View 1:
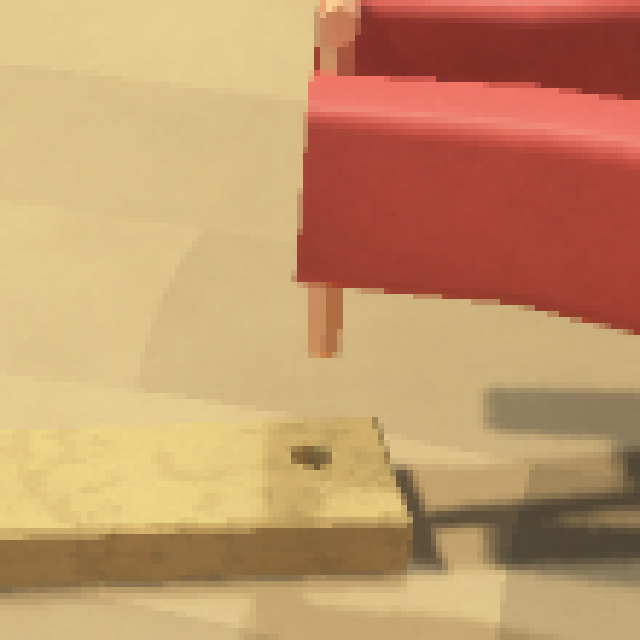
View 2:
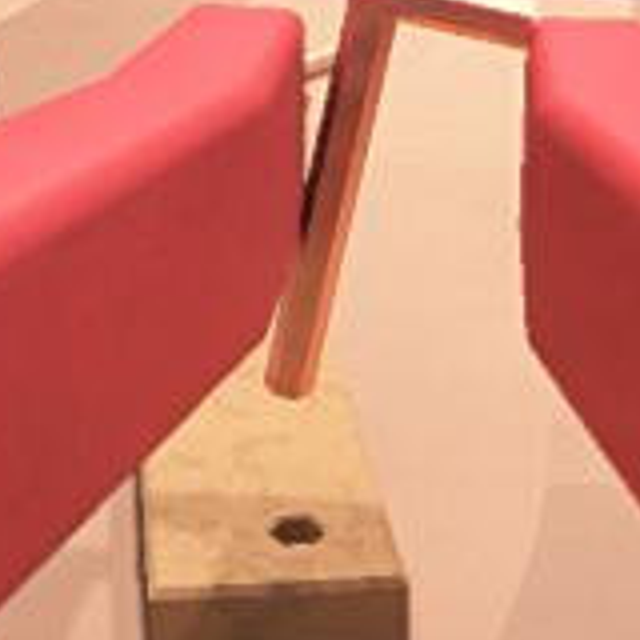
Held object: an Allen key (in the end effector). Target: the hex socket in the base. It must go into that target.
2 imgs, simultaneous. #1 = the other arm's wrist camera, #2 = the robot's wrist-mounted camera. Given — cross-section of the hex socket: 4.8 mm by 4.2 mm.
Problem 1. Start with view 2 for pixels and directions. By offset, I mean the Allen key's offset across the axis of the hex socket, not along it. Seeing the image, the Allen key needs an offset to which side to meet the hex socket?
The right
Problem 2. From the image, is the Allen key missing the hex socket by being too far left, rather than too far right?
Yes
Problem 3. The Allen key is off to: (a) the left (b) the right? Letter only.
a
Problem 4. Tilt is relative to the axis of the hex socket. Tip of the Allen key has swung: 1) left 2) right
1
